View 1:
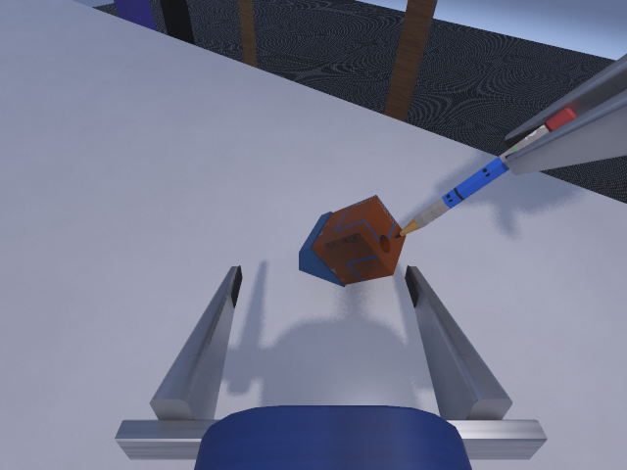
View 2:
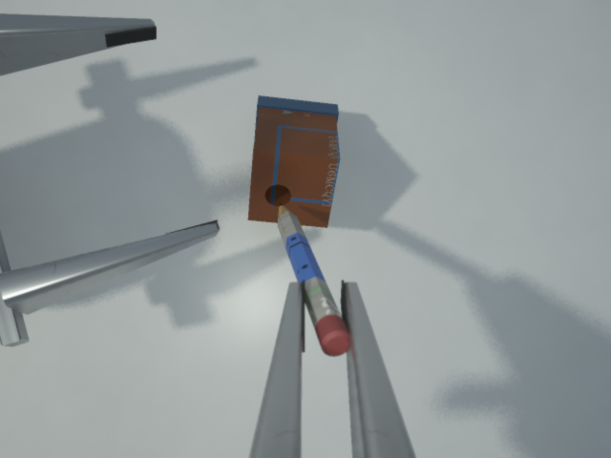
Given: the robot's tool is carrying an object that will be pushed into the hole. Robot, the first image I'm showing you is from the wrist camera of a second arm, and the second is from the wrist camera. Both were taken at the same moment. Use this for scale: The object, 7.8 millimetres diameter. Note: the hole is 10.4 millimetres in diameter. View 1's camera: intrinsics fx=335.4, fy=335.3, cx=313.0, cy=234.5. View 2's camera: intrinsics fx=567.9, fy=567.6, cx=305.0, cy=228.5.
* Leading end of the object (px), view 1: (395, 237)
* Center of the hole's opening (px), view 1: (385, 244)
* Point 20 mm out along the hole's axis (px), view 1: (417, 234)
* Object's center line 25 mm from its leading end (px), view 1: (432, 212)
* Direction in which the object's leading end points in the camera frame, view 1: [-0.58, 0.51, 0.63]
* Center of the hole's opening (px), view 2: (278, 195)
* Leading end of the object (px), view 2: (280, 204)
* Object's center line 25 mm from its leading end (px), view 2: (291, 231)
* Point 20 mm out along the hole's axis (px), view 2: (276, 226)
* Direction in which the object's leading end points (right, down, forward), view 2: [-0.19, -0.42, 0.88]
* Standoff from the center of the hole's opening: 7.4 mm
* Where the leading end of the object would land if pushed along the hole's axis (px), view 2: (280, 193)
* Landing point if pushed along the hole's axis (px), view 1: (384, 241)

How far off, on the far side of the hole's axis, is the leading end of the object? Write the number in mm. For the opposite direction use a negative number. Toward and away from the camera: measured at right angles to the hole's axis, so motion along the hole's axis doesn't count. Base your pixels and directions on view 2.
-1.2

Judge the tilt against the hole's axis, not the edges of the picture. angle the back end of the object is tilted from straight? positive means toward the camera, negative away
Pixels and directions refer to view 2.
+13°

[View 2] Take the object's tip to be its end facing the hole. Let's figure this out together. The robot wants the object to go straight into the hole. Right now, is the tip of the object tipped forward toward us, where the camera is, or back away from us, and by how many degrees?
Back away from us, 13 degrees.

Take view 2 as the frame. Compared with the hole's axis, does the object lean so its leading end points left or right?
Left

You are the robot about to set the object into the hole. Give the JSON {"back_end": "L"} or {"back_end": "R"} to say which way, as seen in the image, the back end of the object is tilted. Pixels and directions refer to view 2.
{"back_end": "R"}
